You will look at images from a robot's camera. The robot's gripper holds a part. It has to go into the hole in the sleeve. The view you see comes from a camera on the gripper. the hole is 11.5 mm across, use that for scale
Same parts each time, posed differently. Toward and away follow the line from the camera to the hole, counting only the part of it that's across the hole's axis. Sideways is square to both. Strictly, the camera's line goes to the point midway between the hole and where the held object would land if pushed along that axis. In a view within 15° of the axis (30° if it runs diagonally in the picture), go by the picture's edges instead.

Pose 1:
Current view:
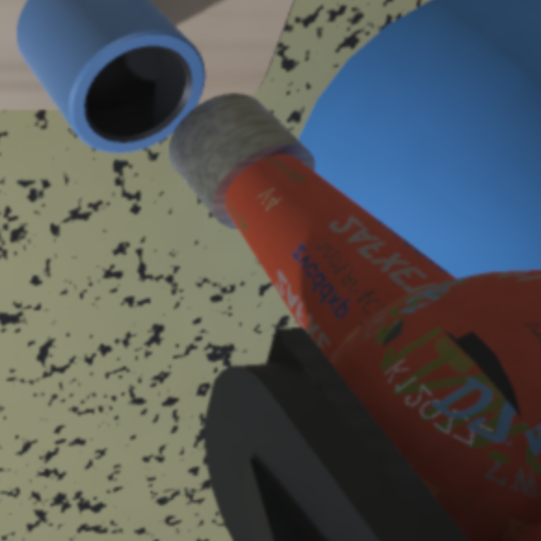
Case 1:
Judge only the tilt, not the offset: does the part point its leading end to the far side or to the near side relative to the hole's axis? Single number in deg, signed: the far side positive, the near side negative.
-7

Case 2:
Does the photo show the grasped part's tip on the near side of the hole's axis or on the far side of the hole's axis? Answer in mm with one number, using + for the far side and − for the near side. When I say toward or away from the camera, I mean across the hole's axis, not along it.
5.3
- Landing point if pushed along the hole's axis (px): (187, 103)
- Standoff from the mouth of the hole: 6.7 mm

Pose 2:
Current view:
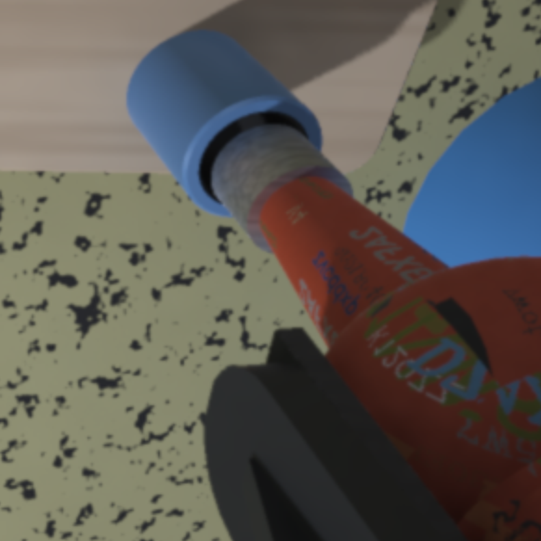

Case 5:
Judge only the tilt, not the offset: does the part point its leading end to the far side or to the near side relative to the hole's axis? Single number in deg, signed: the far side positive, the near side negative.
0

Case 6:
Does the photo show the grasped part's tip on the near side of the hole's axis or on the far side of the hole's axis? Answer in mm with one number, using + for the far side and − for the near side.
0.0
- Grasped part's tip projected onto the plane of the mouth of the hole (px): (253, 160)
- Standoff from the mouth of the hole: 1.3 mm

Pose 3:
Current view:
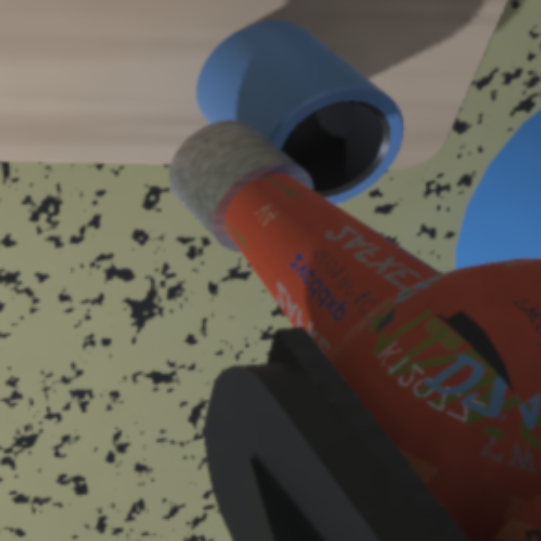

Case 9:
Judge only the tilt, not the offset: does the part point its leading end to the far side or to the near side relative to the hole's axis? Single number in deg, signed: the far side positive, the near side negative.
-7
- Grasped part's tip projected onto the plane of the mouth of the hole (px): (210, 158)
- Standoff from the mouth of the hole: 0.9 mm

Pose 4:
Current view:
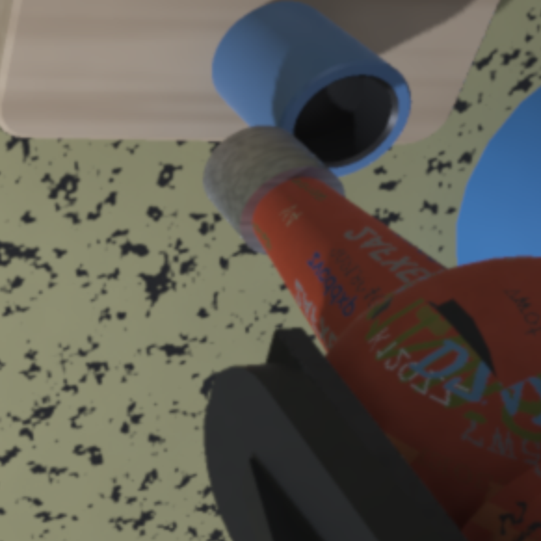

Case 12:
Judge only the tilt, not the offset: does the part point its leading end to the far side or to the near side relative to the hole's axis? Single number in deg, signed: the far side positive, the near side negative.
-1

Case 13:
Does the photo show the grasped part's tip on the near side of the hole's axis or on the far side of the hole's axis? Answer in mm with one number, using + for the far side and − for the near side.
-10.5
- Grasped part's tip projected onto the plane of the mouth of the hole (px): (220, 135)
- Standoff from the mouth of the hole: 7.5 mm

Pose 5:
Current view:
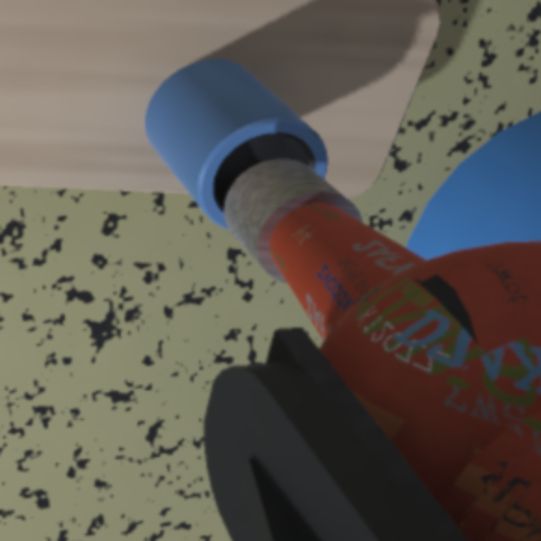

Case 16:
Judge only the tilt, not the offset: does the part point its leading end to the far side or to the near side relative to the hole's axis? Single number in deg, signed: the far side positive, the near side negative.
5

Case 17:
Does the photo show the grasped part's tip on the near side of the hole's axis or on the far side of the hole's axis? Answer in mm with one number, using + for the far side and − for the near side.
-3.7
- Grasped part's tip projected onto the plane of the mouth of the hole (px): (239, 166)
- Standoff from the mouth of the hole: 8.6 mm

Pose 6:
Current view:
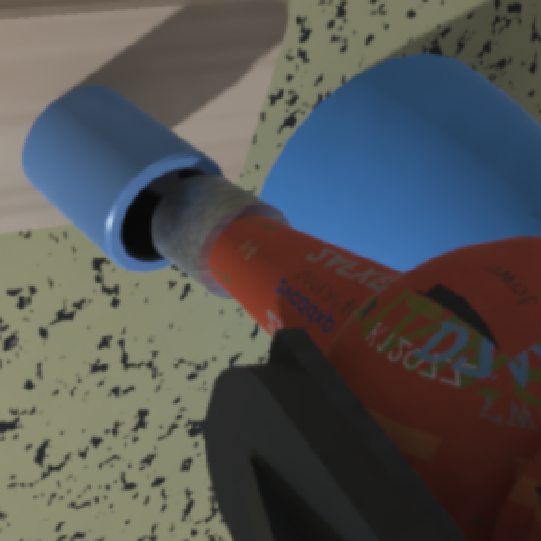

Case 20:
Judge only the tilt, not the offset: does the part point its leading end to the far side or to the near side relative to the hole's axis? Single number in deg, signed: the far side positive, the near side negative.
10

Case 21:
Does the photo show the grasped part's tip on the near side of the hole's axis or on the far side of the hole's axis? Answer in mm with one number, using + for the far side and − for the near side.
2.1
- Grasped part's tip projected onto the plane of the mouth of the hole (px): (187, 212)
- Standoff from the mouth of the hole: 1.1 mm

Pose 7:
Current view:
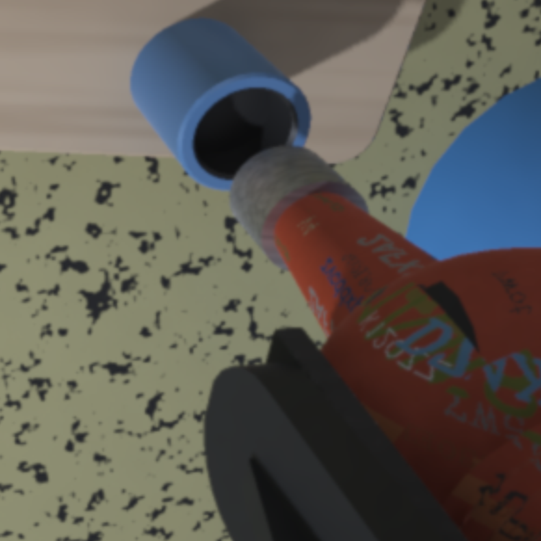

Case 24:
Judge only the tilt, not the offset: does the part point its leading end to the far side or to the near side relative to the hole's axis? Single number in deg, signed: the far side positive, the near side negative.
3

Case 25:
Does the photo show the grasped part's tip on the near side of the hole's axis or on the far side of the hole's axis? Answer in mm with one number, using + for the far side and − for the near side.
1.5
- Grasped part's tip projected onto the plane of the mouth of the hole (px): (242, 149)
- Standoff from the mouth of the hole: 9.6 mm

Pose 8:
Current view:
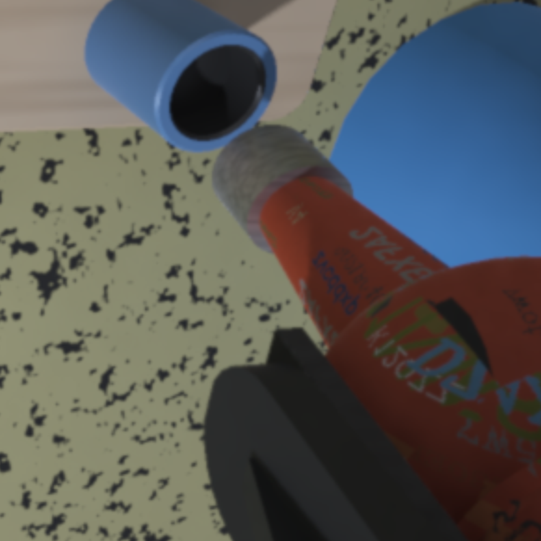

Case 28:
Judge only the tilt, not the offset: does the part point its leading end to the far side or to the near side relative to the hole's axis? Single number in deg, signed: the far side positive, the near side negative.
5
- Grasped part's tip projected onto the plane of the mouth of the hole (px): (203, 124)
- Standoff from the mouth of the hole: 11.4 mm
